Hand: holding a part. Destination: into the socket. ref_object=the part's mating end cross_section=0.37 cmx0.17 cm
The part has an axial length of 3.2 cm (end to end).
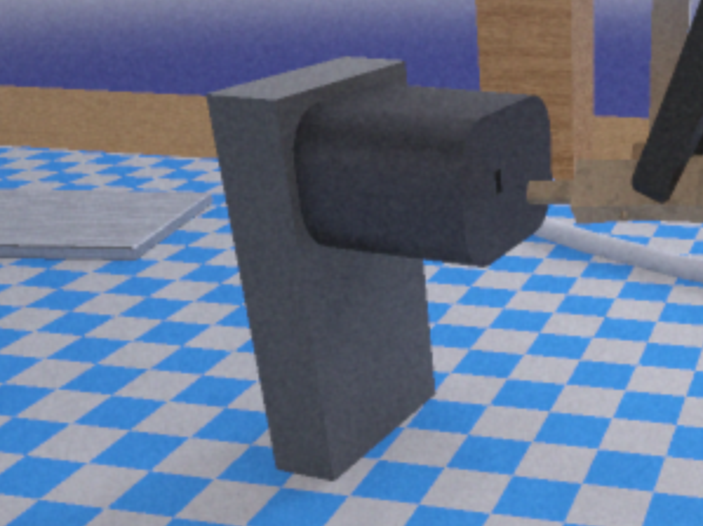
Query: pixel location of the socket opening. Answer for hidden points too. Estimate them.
[498, 182]
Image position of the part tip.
[528, 192]
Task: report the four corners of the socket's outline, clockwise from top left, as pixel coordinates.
[495, 171], [500, 168], [501, 192], [496, 195]
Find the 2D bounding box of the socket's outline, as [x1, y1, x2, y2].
[495, 168, 501, 195]
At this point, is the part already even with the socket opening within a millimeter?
No
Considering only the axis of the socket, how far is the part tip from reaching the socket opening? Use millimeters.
5.0 mm
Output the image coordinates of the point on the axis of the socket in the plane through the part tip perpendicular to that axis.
[524, 184]
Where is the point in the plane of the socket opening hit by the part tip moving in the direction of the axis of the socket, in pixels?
[503, 189]
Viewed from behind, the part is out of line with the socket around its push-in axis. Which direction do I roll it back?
Counterclockwise
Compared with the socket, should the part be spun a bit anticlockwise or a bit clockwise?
anticlockwise
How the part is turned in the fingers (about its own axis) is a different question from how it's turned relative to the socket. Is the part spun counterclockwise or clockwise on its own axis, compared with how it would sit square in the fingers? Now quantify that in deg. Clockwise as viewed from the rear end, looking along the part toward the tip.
Hard to tell from this view: somewhere between 38 degrees clockwise and 13 degrees counterclockwise. A closer look or another angle would help.
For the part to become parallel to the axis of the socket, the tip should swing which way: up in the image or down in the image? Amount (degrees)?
7 degrees up
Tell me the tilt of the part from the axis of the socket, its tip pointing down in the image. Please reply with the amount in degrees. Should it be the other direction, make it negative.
7
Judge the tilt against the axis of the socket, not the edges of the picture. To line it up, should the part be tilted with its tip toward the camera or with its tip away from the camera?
Tilt it 5° with its tip away from the camera.
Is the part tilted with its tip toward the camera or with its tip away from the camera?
It's tilted 5° with its tip toward the camera.
